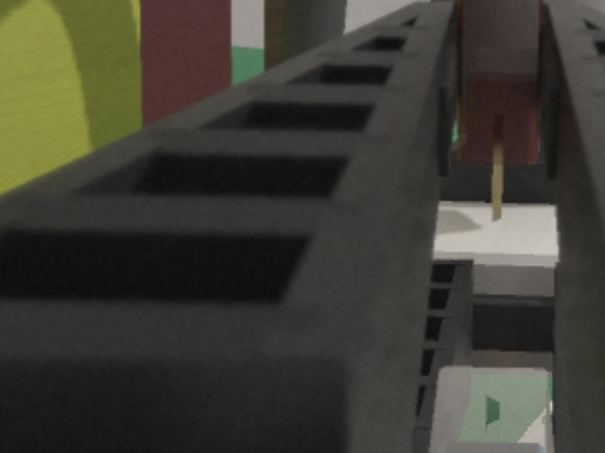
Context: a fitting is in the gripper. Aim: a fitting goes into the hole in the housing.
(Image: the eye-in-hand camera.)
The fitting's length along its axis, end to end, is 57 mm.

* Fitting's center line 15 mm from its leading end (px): (499, 103)
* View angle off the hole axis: 57°
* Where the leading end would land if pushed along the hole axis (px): (492, 410)
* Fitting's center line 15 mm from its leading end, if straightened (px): (499, 97)
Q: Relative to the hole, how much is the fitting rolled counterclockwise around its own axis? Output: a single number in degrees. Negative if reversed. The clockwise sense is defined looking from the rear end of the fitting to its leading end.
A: 0
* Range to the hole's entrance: 13.3 cm
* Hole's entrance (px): (492, 410)
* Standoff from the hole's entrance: 27.0 mm
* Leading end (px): (496, 213)
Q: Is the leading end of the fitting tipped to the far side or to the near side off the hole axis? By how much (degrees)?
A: 8° to the far side
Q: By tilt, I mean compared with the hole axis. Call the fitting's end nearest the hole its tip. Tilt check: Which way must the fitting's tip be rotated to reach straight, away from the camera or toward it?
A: The tip must be rotated 8° toward the camera.
